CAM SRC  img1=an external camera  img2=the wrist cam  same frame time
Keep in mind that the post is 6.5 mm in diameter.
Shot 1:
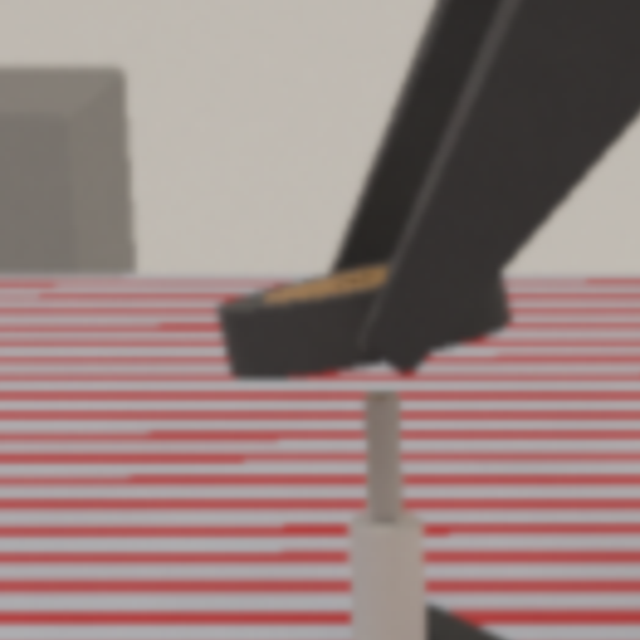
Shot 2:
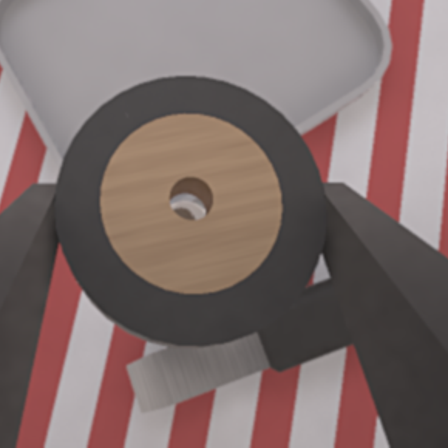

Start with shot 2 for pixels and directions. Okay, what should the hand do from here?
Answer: Swing the held part's tail end 7.0 deg left and 8.9 deg down in the image, pivoting on its lower end. Move the held part 1.3 mm left and 1.3 mm down in the image. Then slide it straight on.
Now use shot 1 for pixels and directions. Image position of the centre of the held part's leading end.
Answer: [372, 351]
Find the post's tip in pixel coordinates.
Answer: [381, 393]
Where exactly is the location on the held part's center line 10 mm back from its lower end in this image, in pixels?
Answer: [361, 296]
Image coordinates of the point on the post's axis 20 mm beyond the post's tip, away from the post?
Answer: [378, 284]
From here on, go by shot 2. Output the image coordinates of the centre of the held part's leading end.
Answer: [185, 213]
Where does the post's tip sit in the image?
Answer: [181, 222]
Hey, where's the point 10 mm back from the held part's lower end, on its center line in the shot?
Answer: [190, 202]
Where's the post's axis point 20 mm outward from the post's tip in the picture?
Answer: [176, 215]
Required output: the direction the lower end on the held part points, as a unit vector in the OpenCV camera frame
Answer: [-0.04, 0.43, 0.90]
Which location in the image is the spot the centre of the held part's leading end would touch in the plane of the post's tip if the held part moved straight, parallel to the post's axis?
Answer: [186, 216]
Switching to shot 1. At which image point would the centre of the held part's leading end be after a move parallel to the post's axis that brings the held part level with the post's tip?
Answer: [373, 392]
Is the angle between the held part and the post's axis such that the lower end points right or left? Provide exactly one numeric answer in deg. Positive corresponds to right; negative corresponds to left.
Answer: +9.8
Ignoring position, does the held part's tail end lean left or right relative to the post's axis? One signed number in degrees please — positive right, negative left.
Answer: -9.8
